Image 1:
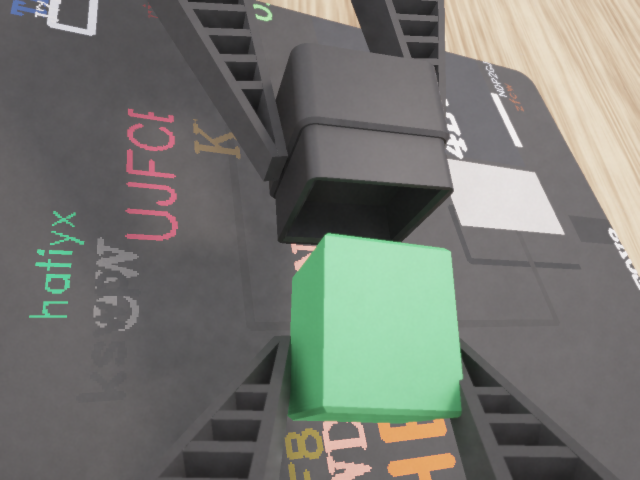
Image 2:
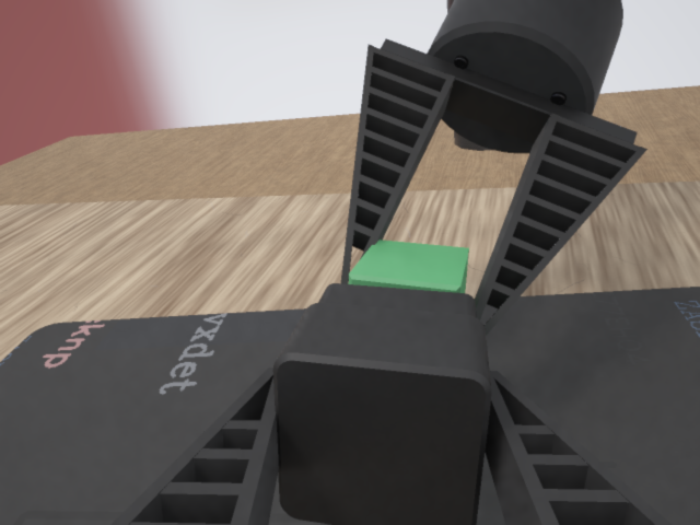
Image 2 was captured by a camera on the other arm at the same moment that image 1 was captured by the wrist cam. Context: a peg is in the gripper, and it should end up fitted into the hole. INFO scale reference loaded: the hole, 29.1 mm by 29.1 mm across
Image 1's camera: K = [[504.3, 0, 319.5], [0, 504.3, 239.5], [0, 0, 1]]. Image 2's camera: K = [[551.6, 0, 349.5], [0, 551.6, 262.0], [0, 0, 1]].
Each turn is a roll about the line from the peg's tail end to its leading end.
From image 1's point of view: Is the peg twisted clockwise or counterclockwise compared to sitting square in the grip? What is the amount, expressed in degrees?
Clockwise, 19 degrees
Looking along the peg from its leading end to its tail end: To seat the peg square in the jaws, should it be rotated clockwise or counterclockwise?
Clockwise
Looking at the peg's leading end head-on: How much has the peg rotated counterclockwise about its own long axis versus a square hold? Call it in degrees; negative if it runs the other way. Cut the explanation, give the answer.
19
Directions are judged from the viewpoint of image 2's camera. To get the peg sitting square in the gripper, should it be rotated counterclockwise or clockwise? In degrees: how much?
Clockwise, 19 degrees
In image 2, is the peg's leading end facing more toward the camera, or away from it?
Toward
